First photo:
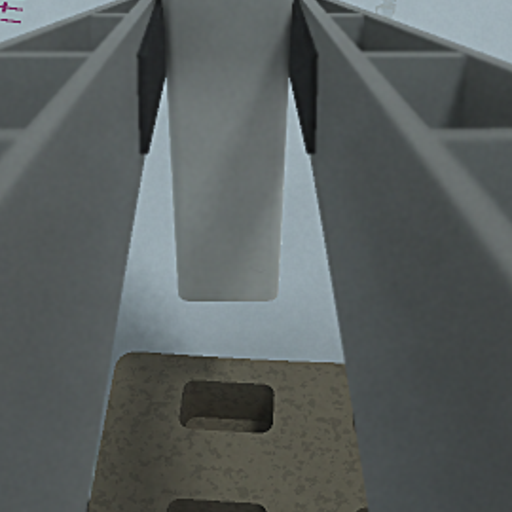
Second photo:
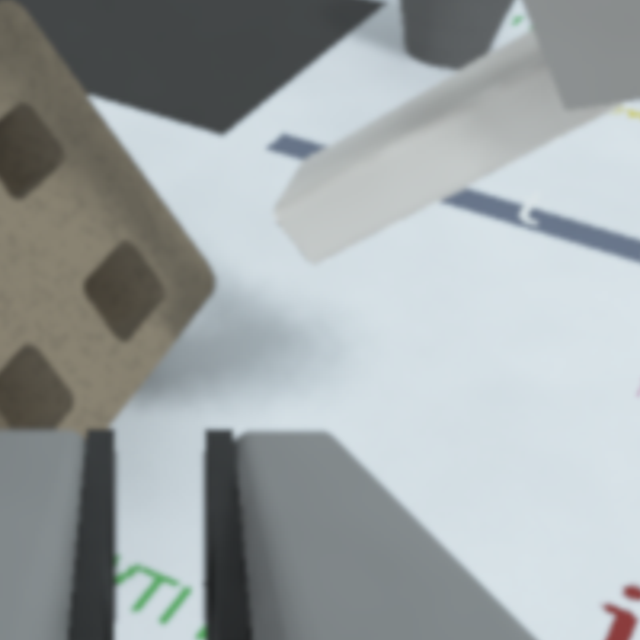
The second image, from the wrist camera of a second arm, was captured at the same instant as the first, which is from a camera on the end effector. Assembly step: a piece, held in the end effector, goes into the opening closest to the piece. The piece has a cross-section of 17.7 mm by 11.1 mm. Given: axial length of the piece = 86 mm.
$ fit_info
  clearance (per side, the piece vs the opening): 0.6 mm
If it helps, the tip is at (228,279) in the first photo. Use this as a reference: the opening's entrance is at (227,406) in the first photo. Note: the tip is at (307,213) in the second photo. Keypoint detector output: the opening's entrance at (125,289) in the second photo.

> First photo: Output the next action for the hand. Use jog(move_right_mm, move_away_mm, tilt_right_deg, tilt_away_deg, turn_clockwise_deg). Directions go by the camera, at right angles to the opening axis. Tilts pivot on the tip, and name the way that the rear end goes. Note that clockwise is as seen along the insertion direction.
jog(-0.3, -3.4, 0, 0, 4)
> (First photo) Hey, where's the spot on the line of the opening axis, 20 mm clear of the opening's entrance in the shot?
(227,349)
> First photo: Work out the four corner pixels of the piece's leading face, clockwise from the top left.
(182,258), (273,258), (275,300), (180,300)
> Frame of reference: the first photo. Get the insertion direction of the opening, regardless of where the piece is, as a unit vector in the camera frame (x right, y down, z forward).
[0.00, 0.82, 0.58]
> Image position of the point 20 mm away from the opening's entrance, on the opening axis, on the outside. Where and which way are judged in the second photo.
(213,240)
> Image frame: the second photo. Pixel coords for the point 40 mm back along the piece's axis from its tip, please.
(532,89)
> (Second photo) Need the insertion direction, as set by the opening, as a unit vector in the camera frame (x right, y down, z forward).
[-0.71, 0.40, 0.58]
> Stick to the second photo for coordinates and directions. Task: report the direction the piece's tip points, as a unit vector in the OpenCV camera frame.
[-0.71, 0.40, 0.58]
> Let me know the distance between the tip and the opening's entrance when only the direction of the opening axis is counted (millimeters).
36.5 mm
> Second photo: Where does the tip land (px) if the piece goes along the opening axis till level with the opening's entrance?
(137,306)
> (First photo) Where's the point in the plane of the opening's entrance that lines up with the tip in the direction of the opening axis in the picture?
(228,392)
